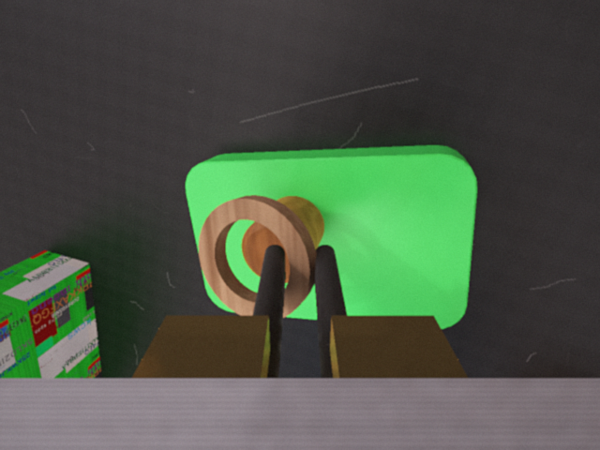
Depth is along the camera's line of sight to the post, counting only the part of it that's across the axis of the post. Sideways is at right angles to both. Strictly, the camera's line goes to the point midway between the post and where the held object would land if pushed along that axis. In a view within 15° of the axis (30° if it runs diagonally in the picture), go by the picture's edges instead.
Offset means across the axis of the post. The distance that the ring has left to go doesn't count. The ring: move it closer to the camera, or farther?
Farther
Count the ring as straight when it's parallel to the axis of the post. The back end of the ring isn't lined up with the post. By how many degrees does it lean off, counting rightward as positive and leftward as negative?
-11.6°
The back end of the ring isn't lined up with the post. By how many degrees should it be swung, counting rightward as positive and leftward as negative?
+11.6°
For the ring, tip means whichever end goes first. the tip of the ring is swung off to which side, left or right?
right
